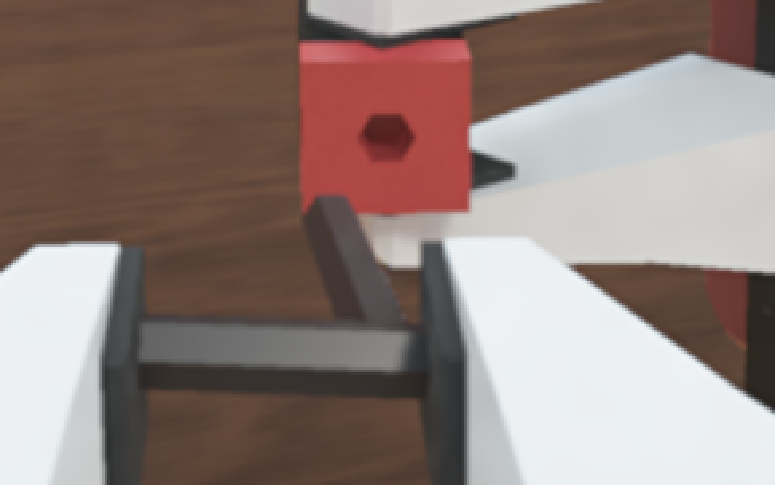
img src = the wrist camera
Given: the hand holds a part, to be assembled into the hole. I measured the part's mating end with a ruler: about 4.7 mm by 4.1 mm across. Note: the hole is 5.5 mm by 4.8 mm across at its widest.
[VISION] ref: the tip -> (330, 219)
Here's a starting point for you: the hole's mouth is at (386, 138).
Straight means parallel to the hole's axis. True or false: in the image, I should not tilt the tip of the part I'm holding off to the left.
True

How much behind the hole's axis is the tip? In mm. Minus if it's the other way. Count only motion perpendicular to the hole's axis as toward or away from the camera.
-4

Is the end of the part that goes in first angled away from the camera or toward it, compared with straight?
away

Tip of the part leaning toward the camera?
No

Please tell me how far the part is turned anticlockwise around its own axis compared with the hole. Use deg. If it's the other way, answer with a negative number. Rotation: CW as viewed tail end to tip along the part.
-4

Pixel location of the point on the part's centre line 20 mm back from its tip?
(353, 275)

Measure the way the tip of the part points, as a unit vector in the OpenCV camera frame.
[-0.06, -0.07, 1.00]

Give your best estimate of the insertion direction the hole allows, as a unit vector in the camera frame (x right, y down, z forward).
[0.00, -0.22, 0.98]

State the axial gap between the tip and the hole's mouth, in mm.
30
